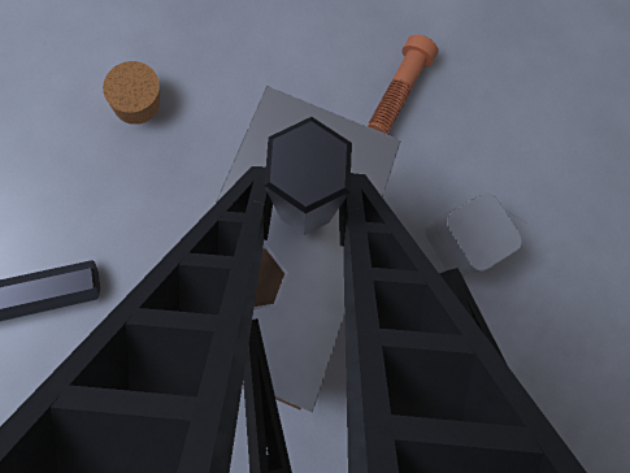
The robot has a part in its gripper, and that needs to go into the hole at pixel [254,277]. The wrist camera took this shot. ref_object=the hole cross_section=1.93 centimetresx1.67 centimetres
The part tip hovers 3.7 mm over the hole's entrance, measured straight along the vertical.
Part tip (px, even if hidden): (305, 207)
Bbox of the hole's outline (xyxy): [225, 248, 283, 308]
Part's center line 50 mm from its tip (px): (306, 189)
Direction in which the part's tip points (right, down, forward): [0.03, 0.29, 0.96]
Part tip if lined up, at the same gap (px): (255, 276)
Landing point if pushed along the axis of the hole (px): (304, 209)

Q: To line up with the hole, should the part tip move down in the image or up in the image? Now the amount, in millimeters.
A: Down, 21.6 mm

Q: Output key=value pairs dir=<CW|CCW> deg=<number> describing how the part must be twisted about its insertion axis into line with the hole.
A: dir=CW deg=17.3

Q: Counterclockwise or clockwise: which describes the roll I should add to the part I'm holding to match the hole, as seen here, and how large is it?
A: Clockwise, 17.3°.

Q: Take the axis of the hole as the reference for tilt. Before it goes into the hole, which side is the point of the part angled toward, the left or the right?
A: It's angled toward the right.

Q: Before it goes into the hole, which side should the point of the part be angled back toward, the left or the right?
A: It should be angled back toward the left.

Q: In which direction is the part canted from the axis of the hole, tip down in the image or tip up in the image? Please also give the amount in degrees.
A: Up, 5.6°
